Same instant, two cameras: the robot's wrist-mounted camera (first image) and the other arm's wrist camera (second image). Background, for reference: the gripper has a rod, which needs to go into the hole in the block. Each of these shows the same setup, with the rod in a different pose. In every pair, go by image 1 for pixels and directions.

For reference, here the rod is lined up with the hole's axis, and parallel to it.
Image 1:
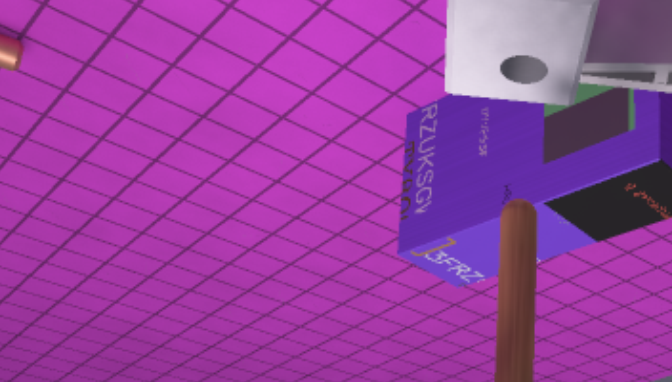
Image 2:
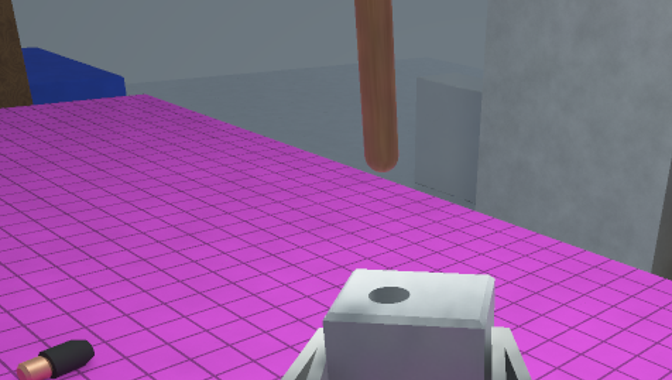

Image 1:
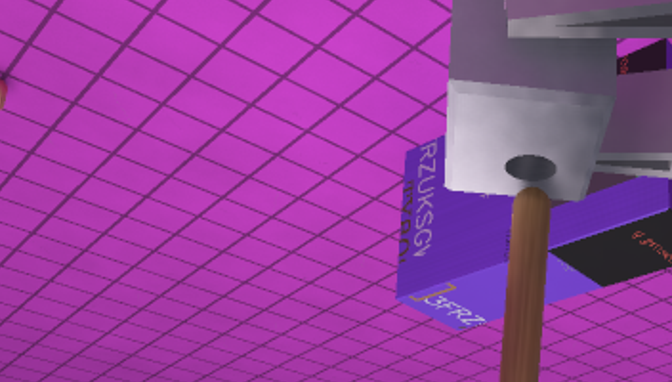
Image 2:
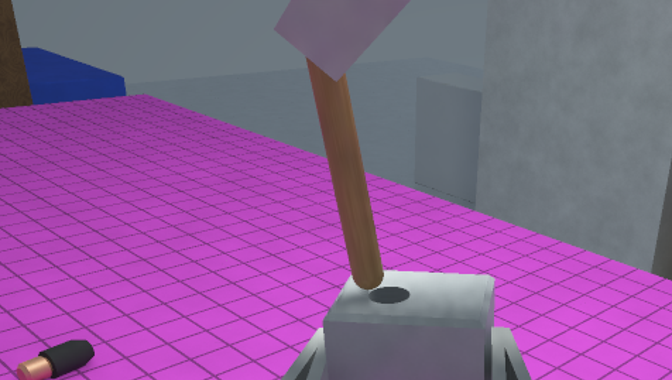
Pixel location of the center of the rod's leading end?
x=533, y=188

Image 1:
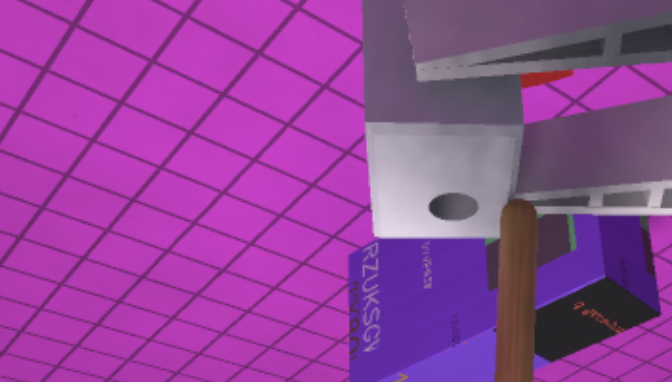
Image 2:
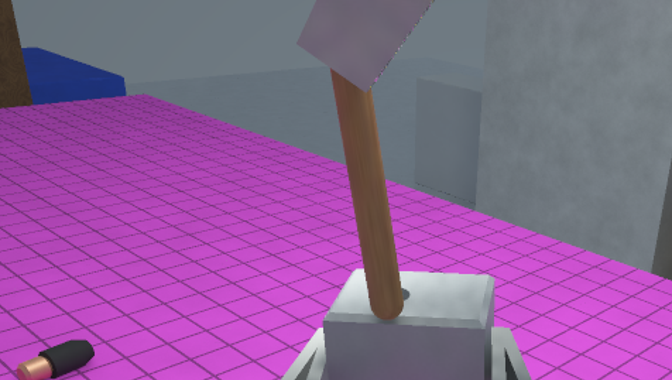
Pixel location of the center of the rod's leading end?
x=519, y=201

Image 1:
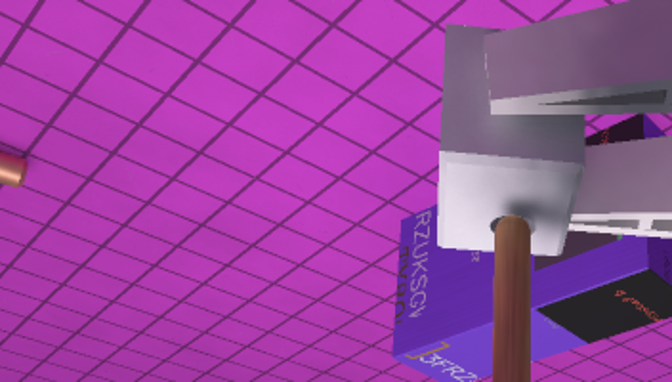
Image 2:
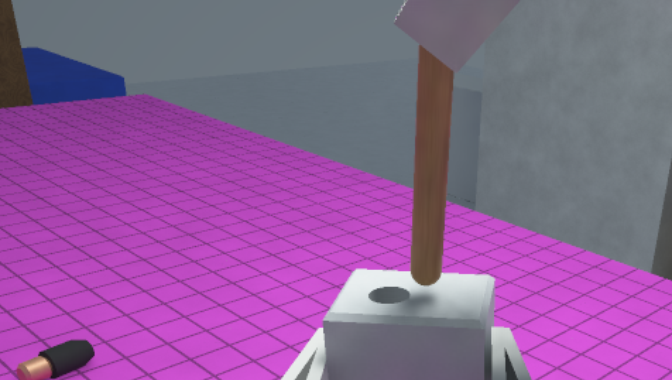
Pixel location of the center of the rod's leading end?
x=513, y=218

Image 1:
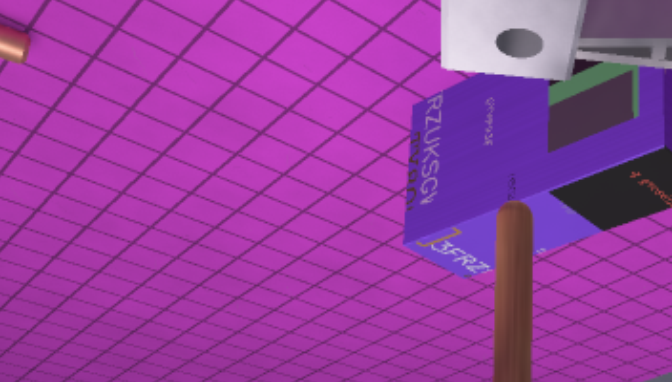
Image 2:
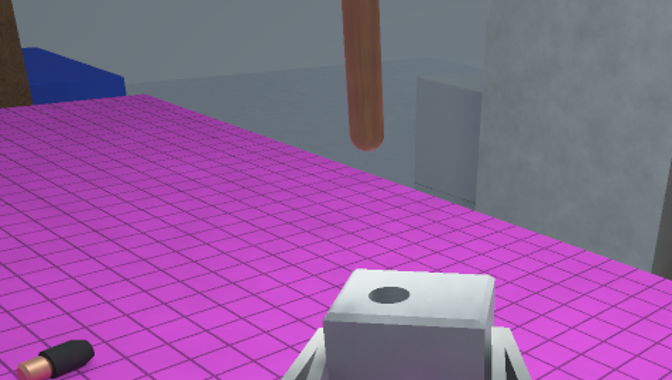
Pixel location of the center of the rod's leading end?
x=515, y=202

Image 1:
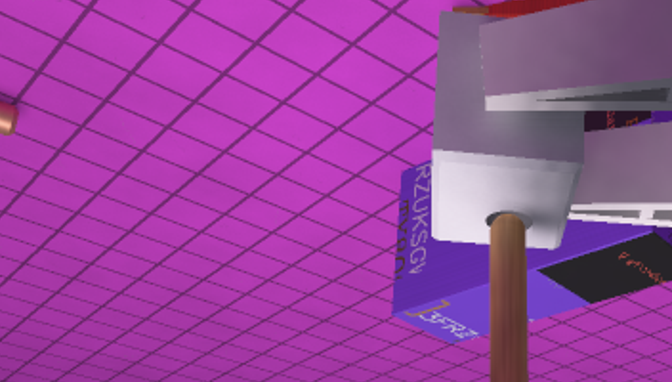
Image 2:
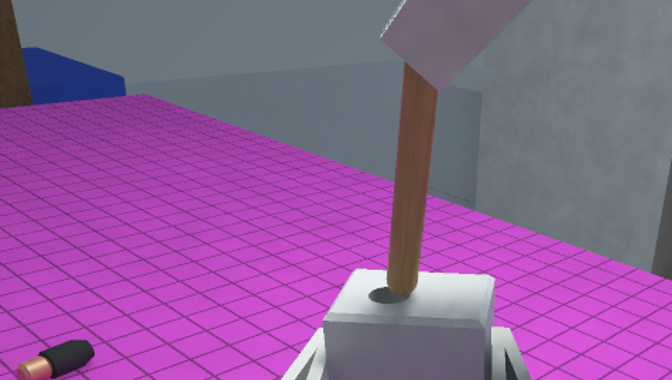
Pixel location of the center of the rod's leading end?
x=507, y=217
